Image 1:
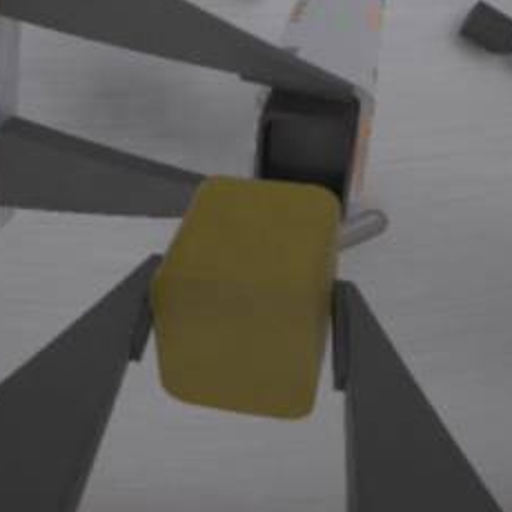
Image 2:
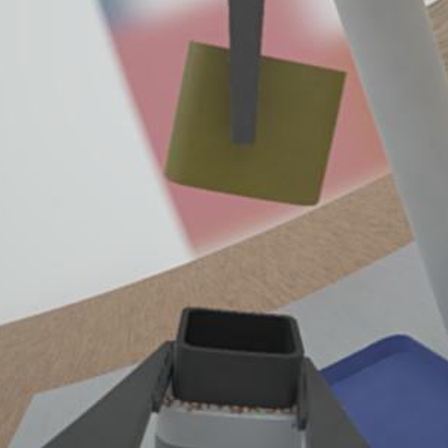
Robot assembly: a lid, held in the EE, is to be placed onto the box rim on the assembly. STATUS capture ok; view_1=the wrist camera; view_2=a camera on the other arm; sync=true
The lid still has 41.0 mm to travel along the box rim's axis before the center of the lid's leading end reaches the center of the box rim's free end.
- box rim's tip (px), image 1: [302, 171]
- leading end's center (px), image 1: [268, 248]
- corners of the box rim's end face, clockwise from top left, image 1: [258, 109], [358, 121], [344, 228], [250, 215]
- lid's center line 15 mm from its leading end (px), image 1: [252, 297]
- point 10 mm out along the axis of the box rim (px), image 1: [297, 191]
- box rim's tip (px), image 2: [239, 331]
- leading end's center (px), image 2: [239, 180]
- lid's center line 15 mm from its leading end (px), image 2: [252, 118]
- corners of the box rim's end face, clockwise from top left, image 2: [182, 305], [295, 315], [306, 358], [173, 347]
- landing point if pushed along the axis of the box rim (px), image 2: [222, 333]
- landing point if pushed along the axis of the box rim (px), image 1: [296, 154]
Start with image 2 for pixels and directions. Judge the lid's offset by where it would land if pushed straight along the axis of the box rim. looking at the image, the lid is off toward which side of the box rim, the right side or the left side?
the left side
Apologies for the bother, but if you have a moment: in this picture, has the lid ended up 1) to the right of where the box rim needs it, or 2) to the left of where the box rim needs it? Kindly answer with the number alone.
2
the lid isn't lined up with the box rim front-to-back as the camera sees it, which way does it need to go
back, away from the camera
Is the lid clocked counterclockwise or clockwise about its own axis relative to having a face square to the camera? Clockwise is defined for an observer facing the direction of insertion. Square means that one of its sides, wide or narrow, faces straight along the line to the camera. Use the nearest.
counterclockwise
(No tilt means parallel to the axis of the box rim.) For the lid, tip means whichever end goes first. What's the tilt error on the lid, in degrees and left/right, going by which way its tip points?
5° left
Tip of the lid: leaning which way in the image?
Left
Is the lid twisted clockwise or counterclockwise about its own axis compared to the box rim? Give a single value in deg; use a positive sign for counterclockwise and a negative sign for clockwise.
4
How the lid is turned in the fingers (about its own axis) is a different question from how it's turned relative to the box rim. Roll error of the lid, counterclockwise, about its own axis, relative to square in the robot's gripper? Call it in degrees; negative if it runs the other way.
7
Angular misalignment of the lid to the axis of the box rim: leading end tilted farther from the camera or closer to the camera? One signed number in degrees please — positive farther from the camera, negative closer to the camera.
1
